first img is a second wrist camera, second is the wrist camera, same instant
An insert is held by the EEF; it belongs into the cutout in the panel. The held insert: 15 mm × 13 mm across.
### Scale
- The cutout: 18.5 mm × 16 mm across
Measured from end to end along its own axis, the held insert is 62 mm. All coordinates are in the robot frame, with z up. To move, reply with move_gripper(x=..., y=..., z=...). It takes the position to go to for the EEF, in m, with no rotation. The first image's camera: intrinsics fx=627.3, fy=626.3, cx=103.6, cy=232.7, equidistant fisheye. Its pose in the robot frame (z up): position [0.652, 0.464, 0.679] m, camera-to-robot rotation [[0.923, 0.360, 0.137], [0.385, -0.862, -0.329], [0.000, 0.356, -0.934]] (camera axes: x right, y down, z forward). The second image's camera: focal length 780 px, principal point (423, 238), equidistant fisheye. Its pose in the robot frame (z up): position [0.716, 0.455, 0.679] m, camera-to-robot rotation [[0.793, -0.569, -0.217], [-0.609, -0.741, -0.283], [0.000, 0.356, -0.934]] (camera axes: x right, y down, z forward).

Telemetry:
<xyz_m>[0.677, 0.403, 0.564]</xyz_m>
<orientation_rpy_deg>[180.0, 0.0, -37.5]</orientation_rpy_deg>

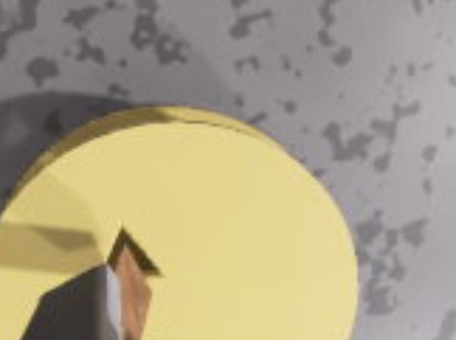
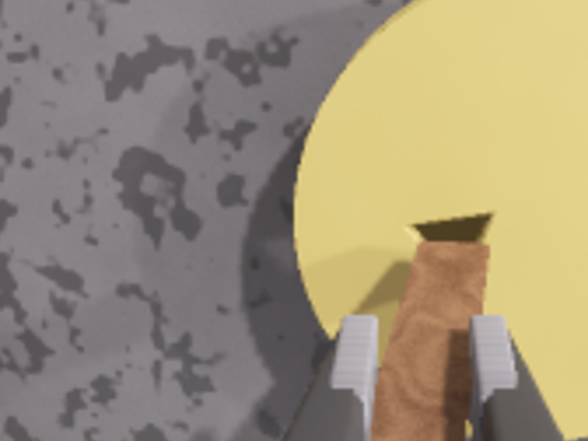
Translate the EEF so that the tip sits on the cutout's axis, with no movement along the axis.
move_gripper(x=0.677, y=0.404, z=0.564)
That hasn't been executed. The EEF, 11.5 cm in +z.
move_gripper(x=0.677, y=0.403, z=0.679)
